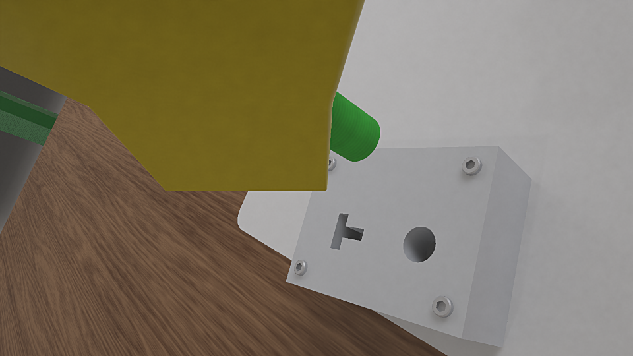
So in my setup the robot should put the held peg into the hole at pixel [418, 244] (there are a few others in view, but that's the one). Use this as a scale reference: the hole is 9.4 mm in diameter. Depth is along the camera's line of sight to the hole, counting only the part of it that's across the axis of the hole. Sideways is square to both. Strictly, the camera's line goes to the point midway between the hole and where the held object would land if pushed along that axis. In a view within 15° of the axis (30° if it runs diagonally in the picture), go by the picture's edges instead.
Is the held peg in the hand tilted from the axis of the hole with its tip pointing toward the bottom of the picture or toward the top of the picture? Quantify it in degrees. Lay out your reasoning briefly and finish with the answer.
Tip at [360, 139]
10 mm back along its center line: [324, 115]
If it were straight, that would be at [324, 114]
The difference has a component of 0.4 px toward the bottom of the picture
At about 6.02 px/mm, that's 0.4 / 6.02 = 0.1 mm
Its rear end leans asin(0.1 / 10) = 1° that way, so its tip points toward the top of the picture
So: 1° up
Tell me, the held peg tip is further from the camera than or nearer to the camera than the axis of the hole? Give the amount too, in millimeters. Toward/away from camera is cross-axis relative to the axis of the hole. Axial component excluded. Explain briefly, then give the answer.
Tip at [360, 139], hole at [418, 244]
Gap along the axis ≈ 41.2 mm
Pushed straight in, it lands at [461, 206]
Its miss has a component of 18.1 px nearer to the camera
Scale that way ≈ 3.55 px/mm
Offset = 18.1 / 3.55 = 5.1 mm
So: 5.1 mm nearer
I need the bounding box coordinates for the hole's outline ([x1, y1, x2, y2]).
[403, 226, 435, 262]
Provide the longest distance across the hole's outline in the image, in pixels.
37
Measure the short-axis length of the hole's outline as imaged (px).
32
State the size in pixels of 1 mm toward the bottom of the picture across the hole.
3.9
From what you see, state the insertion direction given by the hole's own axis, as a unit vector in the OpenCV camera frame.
[0.67, 0.34, 0.66]
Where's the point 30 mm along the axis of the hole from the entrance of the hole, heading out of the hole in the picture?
[345, 209]
